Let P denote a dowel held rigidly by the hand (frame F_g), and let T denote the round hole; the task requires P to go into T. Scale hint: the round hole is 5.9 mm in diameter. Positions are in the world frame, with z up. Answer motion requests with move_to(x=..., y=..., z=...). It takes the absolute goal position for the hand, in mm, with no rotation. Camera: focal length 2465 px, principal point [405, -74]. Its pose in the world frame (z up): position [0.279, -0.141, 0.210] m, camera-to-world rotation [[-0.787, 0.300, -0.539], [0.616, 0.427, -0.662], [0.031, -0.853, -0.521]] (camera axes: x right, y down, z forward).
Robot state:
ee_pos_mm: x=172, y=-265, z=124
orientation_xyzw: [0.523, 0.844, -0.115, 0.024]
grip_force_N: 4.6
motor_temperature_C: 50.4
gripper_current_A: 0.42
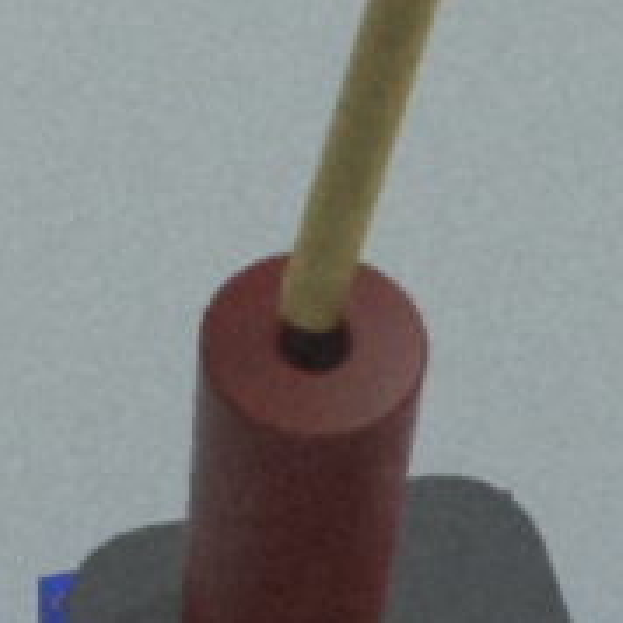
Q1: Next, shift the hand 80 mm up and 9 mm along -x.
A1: move_to(x=163, y=-265, z=204)
